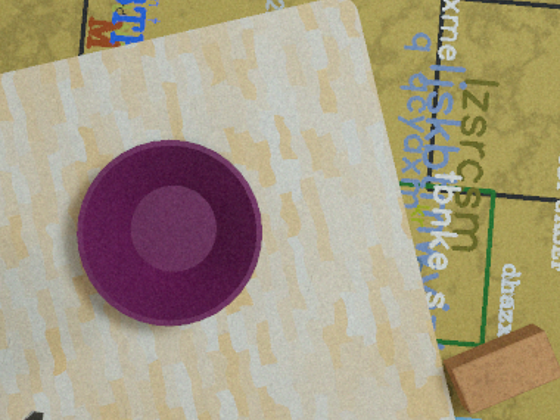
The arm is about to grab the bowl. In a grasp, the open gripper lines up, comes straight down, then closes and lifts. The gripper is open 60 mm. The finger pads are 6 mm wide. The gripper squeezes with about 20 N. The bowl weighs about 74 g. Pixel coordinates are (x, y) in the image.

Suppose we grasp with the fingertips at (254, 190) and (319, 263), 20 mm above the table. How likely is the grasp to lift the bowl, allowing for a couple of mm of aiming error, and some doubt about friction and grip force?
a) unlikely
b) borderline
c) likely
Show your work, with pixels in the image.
Way in: a finger hits the bowl at (249, 192).
Answer: a
